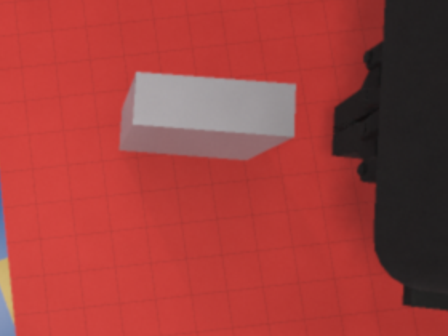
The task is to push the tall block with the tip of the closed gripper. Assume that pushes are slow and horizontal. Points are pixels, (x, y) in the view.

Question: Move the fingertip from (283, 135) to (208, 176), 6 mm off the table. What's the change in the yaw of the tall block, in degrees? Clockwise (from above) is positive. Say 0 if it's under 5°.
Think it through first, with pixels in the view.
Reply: In the view, it goes mostly left.
The center of mass is at (197, 120). Projected to the push's height, it's at (186, 131).
The push's line passes below the center of mass.
Pushing left, below the center of mass, turns it clockwise.
Answer: 22
